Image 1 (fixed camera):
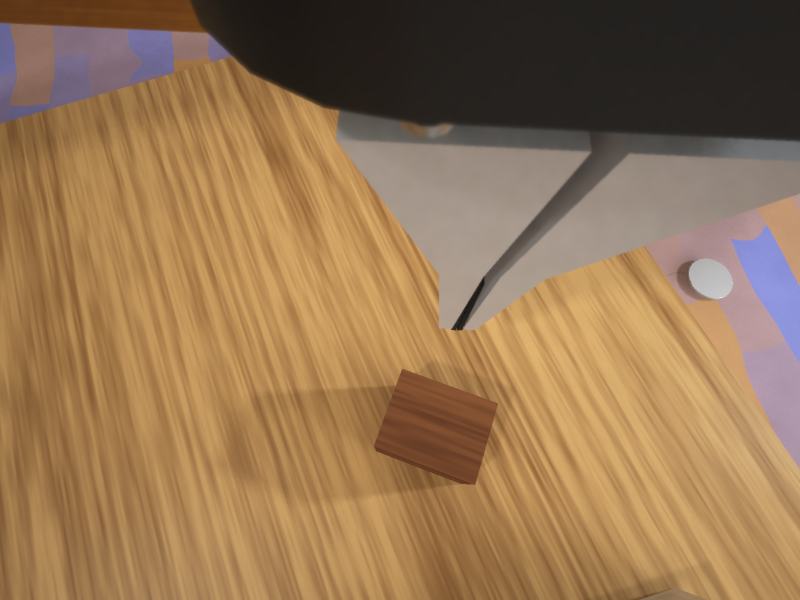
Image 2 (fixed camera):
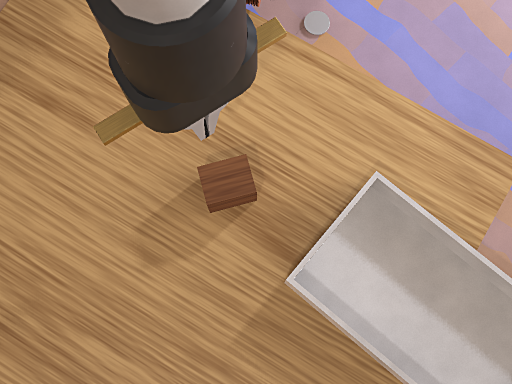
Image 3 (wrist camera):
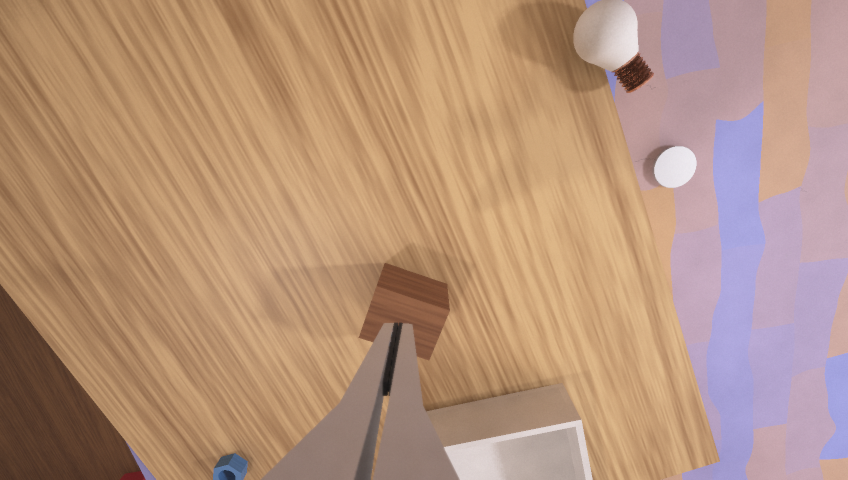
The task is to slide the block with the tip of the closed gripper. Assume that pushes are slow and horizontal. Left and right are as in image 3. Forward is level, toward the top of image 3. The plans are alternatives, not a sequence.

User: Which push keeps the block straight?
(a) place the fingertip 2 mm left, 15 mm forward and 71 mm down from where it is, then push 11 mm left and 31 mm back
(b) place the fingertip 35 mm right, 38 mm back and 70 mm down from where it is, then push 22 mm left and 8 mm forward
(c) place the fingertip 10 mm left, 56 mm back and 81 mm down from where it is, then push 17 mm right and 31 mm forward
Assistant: (b)

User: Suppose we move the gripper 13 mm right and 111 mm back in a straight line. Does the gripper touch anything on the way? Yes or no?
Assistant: No
